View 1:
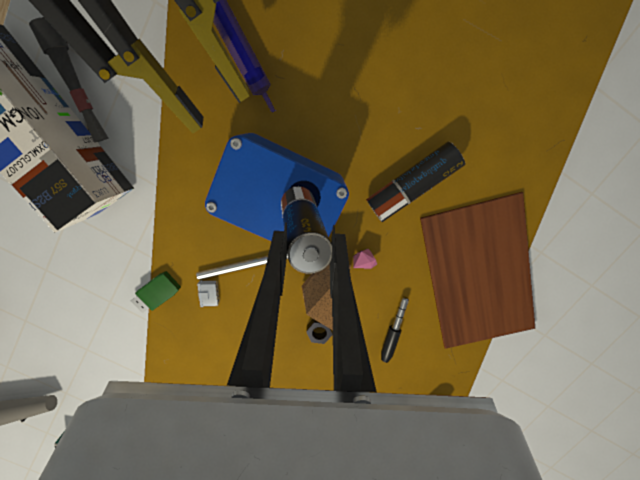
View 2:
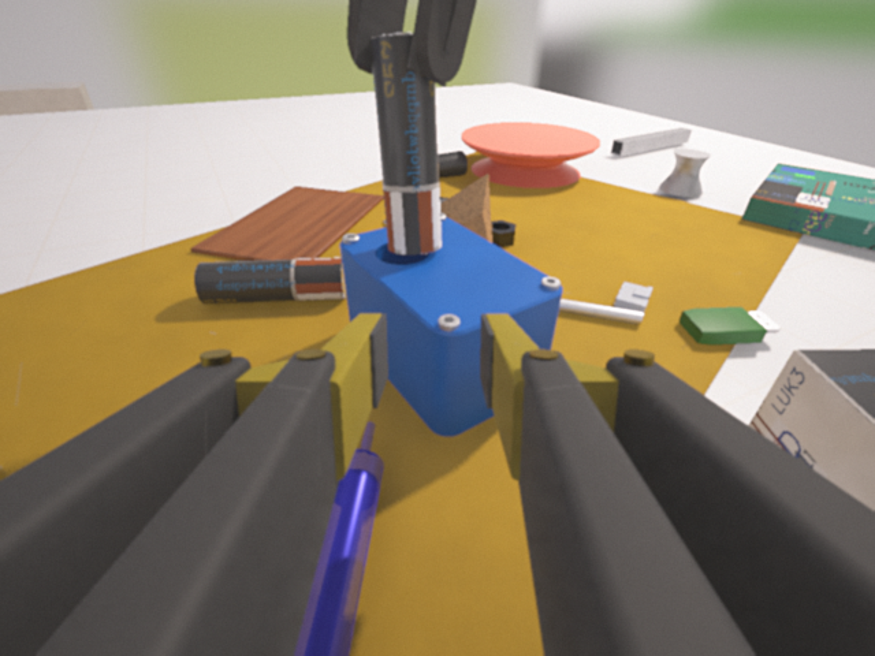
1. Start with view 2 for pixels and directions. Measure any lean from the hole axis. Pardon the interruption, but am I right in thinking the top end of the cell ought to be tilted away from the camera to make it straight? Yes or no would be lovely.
No
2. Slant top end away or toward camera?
toward
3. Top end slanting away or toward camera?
away
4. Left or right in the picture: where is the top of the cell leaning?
Left
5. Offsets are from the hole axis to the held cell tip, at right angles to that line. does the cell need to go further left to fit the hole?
yes
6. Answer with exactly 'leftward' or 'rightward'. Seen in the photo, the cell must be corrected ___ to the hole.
leftward
